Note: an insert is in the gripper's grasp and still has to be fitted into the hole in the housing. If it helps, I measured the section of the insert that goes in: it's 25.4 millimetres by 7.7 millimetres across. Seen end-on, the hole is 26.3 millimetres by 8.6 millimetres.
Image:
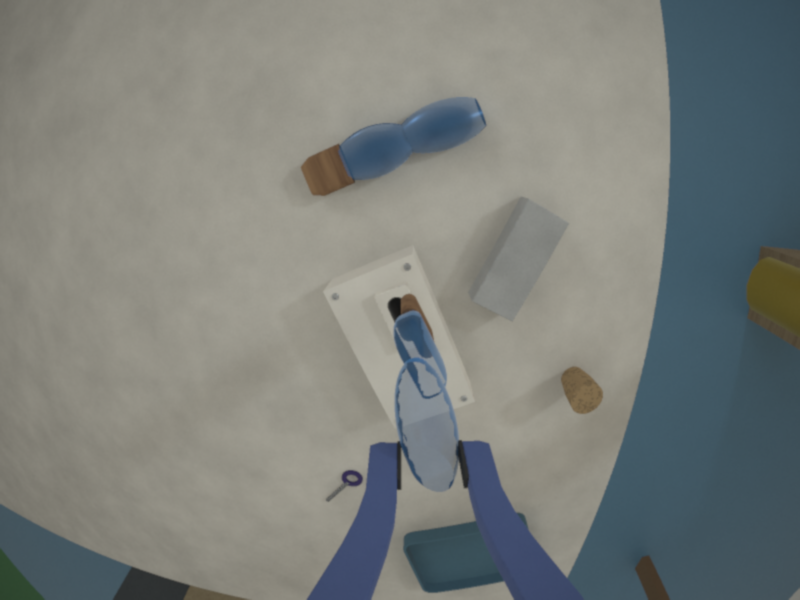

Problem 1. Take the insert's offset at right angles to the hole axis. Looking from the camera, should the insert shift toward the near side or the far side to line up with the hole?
Far side
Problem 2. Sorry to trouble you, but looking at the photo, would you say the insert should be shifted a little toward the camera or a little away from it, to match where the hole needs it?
away
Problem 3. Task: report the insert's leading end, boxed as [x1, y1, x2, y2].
[404, 295, 427, 329]
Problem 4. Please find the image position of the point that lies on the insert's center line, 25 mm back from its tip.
[418, 333]
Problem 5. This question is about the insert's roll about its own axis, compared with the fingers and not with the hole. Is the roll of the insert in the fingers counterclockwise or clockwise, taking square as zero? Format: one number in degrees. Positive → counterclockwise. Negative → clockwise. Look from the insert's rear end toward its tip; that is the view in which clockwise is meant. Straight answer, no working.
26
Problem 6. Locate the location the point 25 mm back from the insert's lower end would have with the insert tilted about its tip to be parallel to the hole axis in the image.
[416, 332]
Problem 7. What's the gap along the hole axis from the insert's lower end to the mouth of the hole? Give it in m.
0.0246 m
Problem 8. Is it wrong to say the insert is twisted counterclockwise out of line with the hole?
No
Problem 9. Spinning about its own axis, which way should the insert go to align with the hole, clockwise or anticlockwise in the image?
It should go clockwise.
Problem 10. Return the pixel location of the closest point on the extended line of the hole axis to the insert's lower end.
[401, 337]
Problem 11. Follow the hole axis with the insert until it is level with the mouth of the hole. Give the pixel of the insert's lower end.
[416, 296]
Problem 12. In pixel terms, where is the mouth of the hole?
[403, 319]
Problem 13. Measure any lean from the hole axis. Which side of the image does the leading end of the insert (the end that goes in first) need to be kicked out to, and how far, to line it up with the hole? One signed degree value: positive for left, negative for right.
-2°
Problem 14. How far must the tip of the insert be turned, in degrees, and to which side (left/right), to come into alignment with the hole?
2 degrees, right
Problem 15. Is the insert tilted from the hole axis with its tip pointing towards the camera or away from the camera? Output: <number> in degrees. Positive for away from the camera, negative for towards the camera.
-1
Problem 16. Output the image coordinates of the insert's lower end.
[416, 312]
